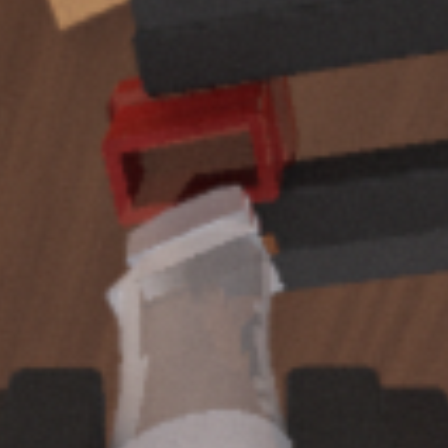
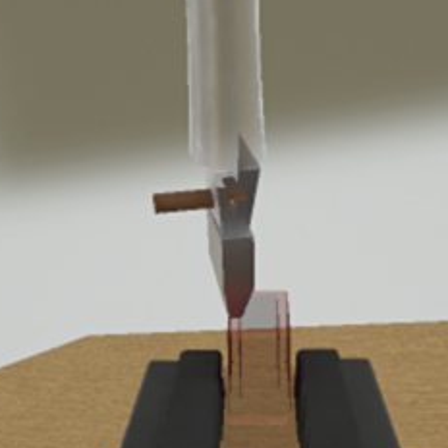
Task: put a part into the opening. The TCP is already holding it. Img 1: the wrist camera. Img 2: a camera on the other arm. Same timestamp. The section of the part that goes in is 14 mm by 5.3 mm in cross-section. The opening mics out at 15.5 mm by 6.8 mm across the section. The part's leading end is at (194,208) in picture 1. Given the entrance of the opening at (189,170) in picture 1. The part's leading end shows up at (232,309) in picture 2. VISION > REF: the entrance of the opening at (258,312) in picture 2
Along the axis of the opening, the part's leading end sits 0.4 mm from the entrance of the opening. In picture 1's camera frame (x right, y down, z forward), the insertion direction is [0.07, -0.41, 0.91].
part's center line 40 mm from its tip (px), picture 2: (224,75)
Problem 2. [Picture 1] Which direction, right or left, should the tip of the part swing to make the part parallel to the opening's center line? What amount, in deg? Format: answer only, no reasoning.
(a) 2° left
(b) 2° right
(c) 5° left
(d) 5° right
d
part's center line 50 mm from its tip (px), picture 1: (195,370)
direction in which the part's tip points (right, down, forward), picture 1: [-0.02, -0.40, 0.92]
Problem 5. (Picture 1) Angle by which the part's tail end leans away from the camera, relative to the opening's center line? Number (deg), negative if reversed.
-2
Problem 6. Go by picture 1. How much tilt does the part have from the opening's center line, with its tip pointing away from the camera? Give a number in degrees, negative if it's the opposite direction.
2
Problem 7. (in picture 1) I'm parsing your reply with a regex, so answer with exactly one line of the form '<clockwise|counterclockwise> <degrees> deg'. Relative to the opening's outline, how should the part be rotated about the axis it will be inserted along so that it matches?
clockwise 12 deg
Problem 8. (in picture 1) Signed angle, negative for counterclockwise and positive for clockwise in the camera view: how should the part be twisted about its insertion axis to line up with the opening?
12°
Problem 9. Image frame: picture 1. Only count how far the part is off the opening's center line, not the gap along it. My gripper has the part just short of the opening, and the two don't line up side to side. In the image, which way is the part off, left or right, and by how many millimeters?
Right, 2 mm
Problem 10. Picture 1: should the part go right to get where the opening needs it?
no
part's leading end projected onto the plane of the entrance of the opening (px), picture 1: (194,207)
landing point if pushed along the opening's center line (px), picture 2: (232,311)
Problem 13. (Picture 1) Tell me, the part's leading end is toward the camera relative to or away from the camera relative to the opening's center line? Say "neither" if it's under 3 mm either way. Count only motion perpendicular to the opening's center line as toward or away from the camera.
away
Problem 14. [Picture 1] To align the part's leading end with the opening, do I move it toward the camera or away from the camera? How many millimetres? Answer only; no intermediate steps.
toward, 4 mm
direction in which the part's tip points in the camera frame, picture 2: [0.01, 0.83, 0.56]
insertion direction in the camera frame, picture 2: [0.00, 0.88, 0.48]
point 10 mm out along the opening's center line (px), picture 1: (181,196)
